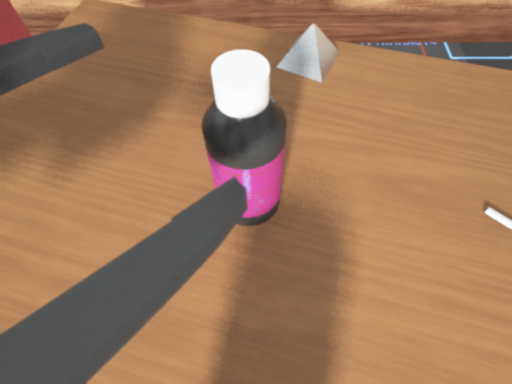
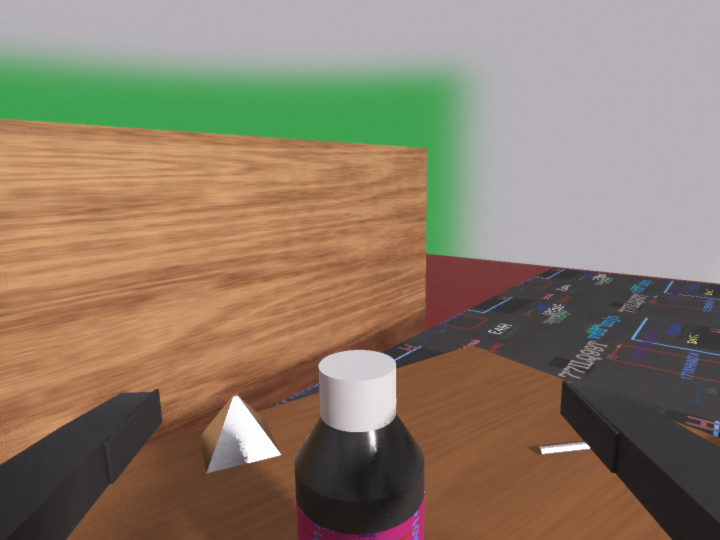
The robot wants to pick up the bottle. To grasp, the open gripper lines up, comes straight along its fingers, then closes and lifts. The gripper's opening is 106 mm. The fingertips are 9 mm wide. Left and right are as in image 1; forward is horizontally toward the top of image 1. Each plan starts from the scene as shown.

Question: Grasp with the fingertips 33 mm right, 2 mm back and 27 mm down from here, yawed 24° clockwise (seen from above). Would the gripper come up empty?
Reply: Yes

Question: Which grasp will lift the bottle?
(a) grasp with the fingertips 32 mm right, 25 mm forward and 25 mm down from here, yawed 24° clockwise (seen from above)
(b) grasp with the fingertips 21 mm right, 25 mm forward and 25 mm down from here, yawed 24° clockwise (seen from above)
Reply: (a)

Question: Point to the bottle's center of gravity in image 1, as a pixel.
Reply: [246, 157]

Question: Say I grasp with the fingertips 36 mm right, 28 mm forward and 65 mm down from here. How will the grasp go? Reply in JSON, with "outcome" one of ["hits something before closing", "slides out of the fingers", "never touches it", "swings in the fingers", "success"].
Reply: {"outcome": "success"}

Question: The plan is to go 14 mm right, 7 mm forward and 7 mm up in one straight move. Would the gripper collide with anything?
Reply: No.

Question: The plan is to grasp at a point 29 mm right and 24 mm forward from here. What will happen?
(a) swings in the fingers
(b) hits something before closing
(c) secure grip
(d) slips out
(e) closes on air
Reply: e

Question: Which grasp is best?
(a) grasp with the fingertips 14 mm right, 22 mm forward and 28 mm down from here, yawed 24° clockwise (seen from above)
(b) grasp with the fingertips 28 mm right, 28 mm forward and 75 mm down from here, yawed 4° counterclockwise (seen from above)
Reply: (b)

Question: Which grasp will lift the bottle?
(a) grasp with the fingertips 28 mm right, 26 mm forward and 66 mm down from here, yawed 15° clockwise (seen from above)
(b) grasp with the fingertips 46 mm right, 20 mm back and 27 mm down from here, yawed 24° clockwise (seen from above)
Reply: (a)

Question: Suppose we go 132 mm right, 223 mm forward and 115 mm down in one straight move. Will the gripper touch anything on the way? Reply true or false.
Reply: true
